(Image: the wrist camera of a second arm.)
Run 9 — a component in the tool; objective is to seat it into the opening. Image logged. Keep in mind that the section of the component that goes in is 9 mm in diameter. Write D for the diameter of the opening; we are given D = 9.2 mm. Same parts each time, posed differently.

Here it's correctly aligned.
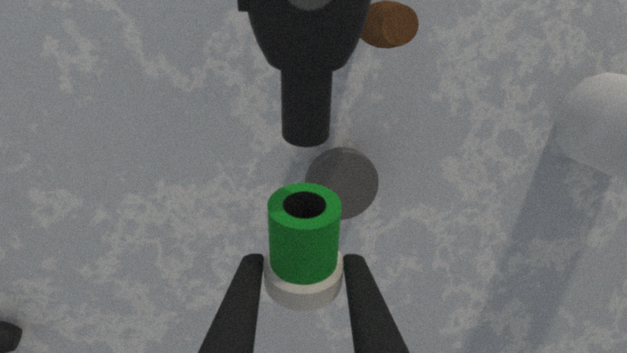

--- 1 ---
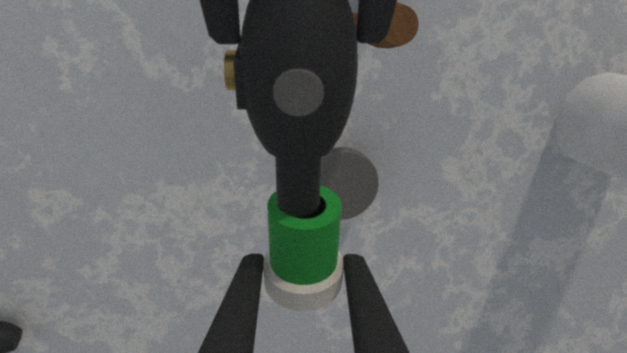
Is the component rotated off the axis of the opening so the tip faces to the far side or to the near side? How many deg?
0°
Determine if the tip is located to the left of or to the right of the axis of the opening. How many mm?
Left, 1.4 mm
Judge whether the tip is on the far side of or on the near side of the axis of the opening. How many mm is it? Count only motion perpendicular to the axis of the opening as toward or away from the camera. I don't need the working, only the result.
Far side, 0.2 mm
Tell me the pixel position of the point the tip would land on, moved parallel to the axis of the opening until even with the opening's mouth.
[298, 203]
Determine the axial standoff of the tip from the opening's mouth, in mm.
0.1 mm
